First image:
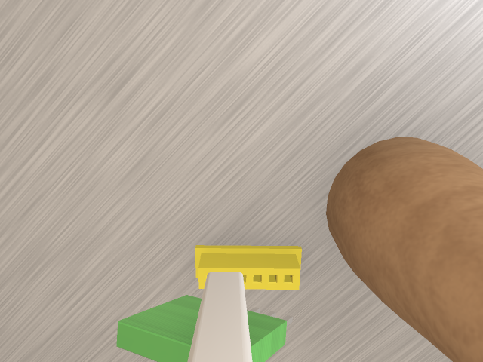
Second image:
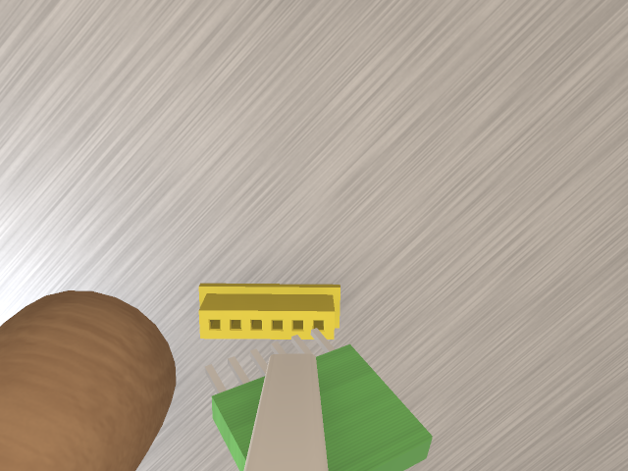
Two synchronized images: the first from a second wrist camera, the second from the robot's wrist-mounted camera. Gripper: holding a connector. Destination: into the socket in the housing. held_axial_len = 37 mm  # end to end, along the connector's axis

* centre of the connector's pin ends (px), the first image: (249, 308)
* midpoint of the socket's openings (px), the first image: (249, 278)
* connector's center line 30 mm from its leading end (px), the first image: (187, 342)
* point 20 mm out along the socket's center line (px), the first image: (251, 315)
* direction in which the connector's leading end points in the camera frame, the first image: [0.49, 0.02, 0.87]
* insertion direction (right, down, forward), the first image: [-0.01, -0.28, 0.96]
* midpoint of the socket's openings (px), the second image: (267, 325)
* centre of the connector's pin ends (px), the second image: (263, 348)
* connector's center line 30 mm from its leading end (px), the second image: (338, 455)
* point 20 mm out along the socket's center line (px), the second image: (260, 367)
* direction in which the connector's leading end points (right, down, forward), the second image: [-0.51, -0.48, 0.71]
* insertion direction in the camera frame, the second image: [-0.01, -0.28, 0.96]
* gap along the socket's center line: 14.4 mm
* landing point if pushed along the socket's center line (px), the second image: (268, 319)
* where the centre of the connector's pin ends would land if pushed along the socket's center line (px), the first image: (248, 282)
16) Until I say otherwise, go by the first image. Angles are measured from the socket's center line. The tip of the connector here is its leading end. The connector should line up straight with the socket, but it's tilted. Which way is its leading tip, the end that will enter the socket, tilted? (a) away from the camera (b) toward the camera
a
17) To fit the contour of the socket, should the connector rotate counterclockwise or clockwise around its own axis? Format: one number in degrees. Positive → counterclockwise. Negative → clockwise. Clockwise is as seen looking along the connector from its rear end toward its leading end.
-1
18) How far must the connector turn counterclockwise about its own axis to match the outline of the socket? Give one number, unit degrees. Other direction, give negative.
-1
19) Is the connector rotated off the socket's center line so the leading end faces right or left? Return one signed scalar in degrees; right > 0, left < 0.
29
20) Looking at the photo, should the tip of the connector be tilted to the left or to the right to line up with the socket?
To the left.
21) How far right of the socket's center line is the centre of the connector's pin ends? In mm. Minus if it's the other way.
-0.4
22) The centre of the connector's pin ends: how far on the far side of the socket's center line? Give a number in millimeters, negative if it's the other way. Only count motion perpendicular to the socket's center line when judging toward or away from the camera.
1.4
